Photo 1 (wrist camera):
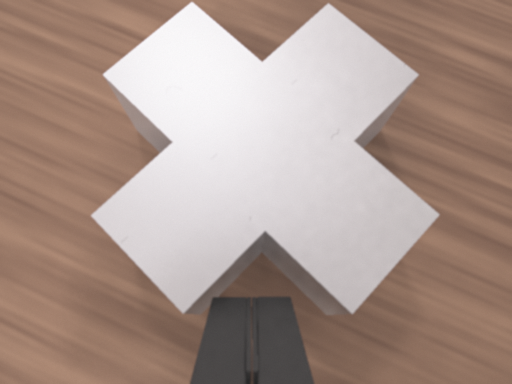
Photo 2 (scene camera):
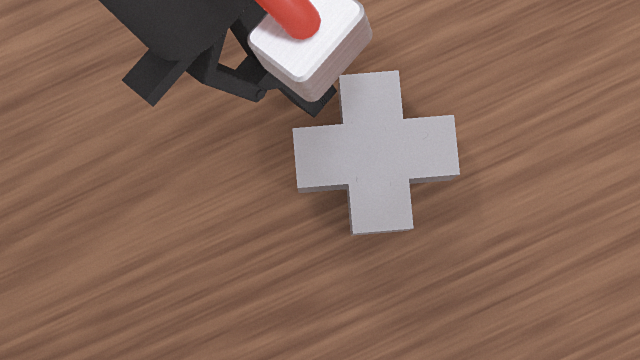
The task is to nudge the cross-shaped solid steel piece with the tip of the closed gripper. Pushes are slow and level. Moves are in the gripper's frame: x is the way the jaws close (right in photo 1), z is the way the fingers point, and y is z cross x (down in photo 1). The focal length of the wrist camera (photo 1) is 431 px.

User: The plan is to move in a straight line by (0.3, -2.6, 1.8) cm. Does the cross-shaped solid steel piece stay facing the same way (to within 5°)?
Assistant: Yes

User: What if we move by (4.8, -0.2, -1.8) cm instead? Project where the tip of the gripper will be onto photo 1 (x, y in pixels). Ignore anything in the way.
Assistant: (501, 374)

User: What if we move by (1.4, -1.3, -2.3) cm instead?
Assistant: (329, 350)

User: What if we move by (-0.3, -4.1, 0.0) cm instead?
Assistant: (233, 159)

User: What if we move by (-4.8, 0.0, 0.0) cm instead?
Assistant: (46, 330)
